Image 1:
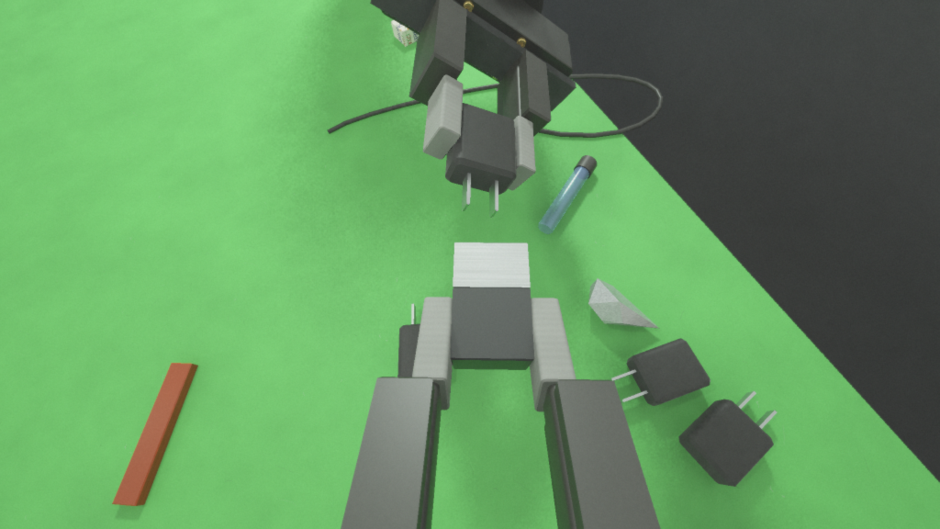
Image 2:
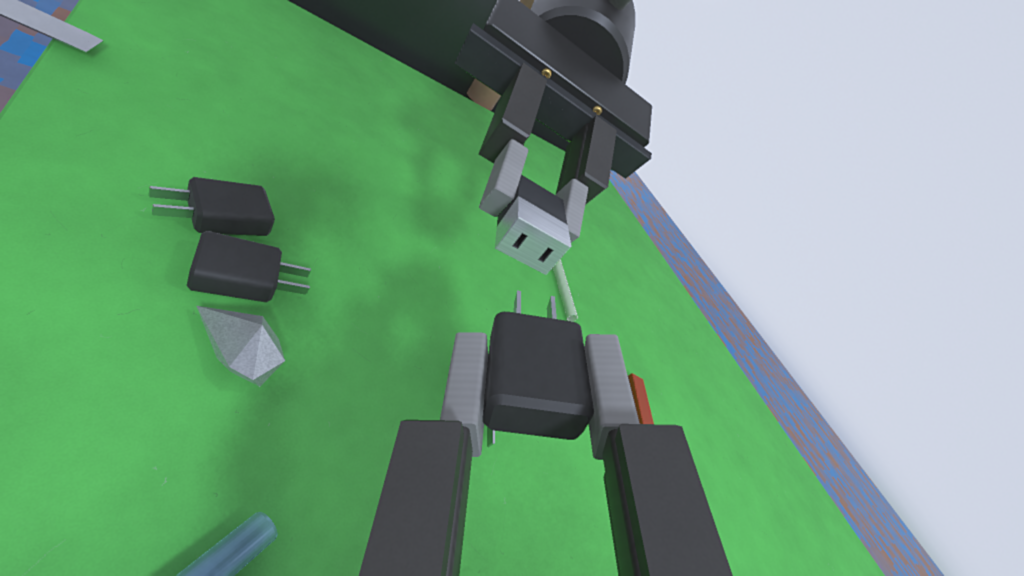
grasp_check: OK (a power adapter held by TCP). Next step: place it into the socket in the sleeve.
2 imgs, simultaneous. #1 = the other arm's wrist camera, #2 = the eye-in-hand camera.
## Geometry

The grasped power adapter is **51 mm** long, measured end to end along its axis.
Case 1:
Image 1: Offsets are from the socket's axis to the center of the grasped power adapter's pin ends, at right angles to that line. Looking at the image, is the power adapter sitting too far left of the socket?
Yes

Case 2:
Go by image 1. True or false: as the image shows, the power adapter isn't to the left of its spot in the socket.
False

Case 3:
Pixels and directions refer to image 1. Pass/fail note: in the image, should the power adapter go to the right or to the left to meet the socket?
To the right

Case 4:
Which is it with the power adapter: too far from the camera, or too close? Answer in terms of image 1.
Too far from the camera, 5.9 mm.

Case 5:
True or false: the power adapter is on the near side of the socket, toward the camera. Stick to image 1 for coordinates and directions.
False

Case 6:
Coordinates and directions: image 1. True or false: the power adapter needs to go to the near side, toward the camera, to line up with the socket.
True
